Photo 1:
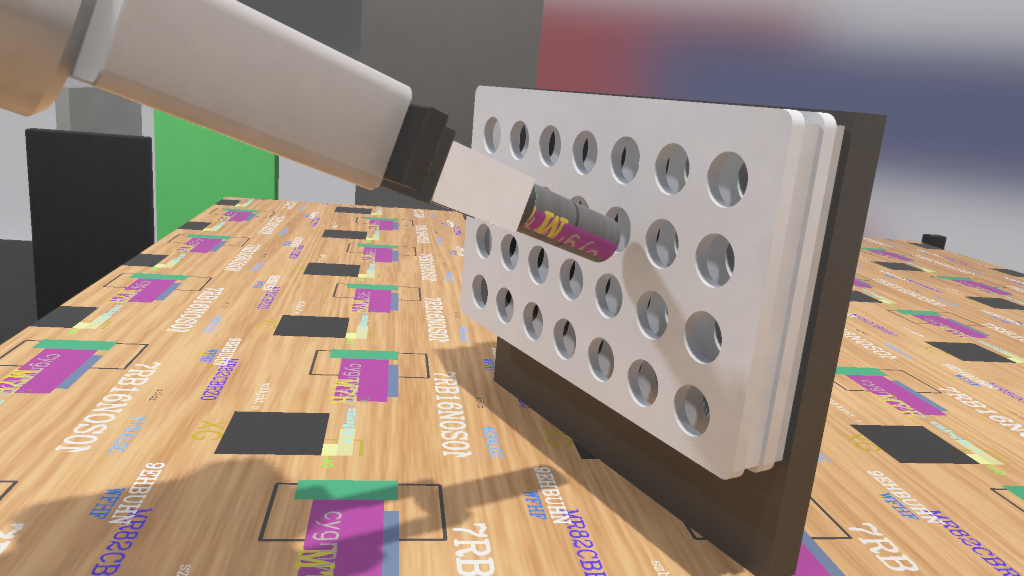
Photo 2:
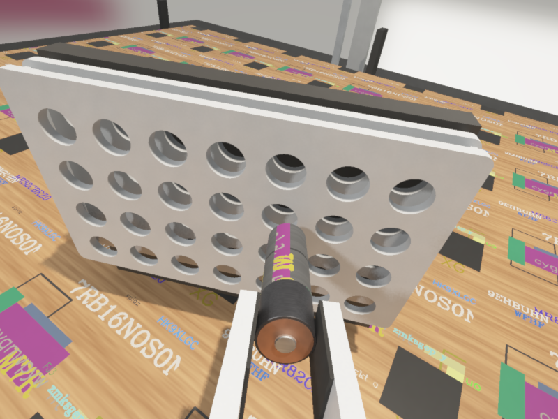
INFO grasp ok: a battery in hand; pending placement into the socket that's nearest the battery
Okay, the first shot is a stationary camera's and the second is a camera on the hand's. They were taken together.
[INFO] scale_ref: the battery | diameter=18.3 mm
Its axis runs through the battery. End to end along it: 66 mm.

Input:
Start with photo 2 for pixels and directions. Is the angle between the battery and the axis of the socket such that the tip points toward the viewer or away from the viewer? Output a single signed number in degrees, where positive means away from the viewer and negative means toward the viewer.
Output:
19.5
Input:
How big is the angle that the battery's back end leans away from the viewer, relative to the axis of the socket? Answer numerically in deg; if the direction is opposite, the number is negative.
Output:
-19.5
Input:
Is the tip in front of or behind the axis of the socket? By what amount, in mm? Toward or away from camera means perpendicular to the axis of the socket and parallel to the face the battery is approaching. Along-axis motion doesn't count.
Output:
2.4 mm behind
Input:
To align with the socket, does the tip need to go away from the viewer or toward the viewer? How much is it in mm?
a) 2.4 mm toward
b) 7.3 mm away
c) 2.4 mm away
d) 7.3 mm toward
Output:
a
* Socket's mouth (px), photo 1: (616, 229)
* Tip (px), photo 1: (602, 240)
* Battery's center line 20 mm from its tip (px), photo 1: (568, 225)
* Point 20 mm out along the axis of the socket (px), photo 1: (575, 230)
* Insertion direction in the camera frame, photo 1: [0.87, -0.05, 0.50]
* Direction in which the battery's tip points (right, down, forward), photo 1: [0.73, 0.24, 0.65]
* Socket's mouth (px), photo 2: (279, 218)
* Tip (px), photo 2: (287, 240)
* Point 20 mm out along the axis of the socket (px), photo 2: (270, 246)
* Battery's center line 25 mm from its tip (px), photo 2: (286, 267)
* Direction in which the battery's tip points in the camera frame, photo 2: [0.03, -0.36, 0.93]
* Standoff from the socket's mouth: 10.9 mm
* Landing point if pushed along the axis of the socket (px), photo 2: (290, 225)
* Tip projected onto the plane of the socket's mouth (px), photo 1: (624, 239)
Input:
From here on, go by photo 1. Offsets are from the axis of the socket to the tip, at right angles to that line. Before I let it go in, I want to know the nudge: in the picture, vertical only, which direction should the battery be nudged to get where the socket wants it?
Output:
Up
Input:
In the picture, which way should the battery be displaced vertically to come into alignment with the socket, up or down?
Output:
Up
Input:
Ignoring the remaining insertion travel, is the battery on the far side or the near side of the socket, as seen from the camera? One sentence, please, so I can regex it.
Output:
It is on the near side.
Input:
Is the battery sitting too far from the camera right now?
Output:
No
